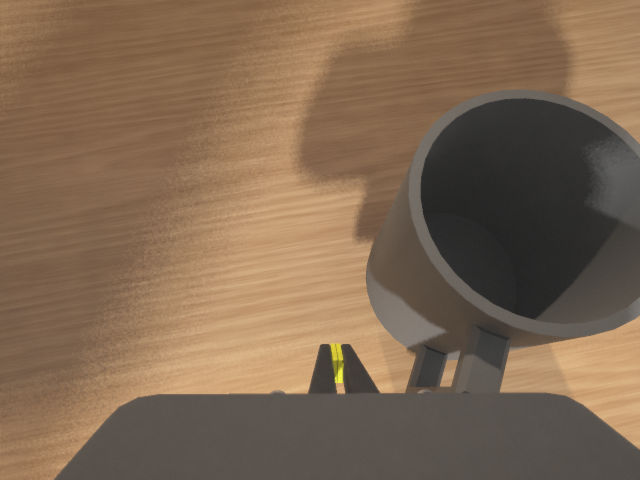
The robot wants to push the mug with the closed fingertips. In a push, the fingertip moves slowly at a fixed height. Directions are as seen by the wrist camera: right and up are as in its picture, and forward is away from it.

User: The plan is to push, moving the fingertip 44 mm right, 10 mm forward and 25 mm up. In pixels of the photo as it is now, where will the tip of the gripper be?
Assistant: [445, 283]

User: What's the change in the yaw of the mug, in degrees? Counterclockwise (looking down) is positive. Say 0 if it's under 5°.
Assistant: 0
